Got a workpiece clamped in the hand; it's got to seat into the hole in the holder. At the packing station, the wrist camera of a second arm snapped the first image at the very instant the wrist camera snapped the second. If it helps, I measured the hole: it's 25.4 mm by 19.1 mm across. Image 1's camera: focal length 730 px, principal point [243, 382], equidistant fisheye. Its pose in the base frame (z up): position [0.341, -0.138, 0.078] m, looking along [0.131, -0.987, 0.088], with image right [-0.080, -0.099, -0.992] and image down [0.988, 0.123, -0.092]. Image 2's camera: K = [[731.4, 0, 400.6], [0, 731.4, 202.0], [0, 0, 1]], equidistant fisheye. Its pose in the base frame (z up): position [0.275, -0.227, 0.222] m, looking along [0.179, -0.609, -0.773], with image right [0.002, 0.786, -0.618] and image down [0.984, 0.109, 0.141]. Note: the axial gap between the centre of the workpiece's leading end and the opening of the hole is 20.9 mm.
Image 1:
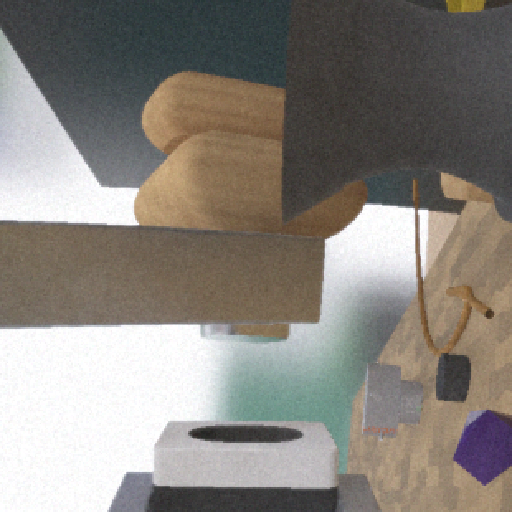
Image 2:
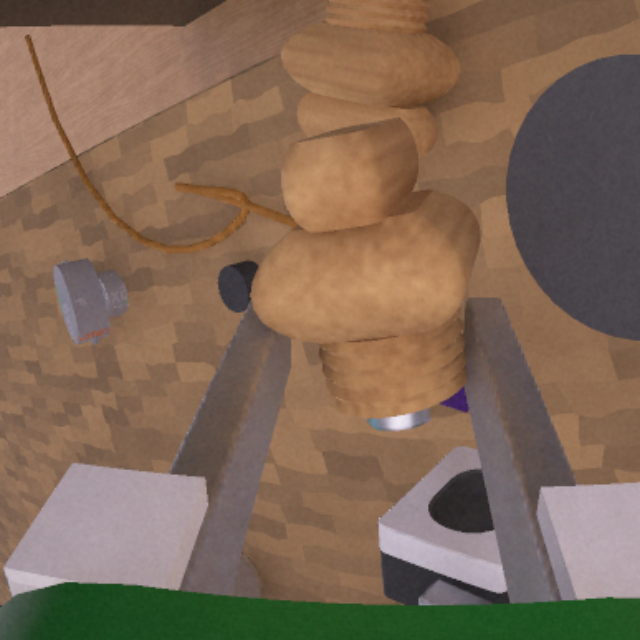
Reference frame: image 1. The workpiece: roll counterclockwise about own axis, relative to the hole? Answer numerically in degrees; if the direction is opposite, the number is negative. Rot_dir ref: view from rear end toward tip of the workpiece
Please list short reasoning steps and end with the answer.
Across its tip, its midline runs from [203, 336] to [283, 341]
Matched to the hole, that would run from [200, 338] to [287, 339]
So it's rolled about 23° counterclockwise
Answer: +23
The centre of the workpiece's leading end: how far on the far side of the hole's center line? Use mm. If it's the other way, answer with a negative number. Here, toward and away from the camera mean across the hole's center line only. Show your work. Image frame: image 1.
Image 1: tip at [244, 338], hole at [245, 433]
Image 2: tip at [405, 409], hole at [478, 499]
Let g be the gap along the axis, d the offset away from image 1's camera, and s the offset to the right in image 1
s ≈ -0.7 mm
In image 1 it looks 24.3 mm out along the axis: 0.98 g + 0.19 d = 24.3
In image 2 it looks -17.8 mm across the axis (right is positive): -0.89 d + 0.46 s = -17.8
Solving: g = 21.0 mm, d = 19.6 mm
Answer: +19.6
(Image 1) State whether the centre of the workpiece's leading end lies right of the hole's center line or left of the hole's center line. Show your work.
Tip at [244, 338], hole at [245, 433]
Gap along the axis ≈ 20.9 mm
Pushed straight in, it lands at [243, 418]
Its miss has a component of 2.7 px left
Scale that way ≈ 4.03 px/mm
Offset = 2.7 / 4.03 = 0.7 mm
Answer: left
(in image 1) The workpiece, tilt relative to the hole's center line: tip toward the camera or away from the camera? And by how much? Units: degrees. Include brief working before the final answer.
If it were straight, the workpiece would be seen about 86° from end-on
It's seen about 95° from end-on
Its rear end leans 95 - 86 = 9° away from the camera, so its tip points toward the camera
Answer: toward, 9°
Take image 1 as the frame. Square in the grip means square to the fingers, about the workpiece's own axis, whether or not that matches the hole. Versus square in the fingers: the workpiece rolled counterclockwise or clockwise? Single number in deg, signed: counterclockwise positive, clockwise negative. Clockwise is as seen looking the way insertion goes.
-11
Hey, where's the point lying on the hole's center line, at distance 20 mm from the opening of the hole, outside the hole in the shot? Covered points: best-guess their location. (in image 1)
[246, 348]
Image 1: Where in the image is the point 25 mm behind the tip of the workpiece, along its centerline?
[245, 244]
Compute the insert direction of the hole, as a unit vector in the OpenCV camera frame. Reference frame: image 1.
[-0.01, 0.99, 0.13]
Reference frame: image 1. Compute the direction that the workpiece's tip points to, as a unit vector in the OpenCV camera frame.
[-0.01, 1.00, -0.04]
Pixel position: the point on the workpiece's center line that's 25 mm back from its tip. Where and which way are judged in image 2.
[386, 312]
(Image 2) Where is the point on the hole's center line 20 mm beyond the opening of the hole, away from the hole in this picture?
[479, 430]
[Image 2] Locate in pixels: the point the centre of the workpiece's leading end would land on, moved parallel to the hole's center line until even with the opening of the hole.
[408, 479]
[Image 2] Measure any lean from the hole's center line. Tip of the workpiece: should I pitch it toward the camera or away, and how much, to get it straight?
Away, 5°
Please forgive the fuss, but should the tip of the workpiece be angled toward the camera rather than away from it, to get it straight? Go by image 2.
No
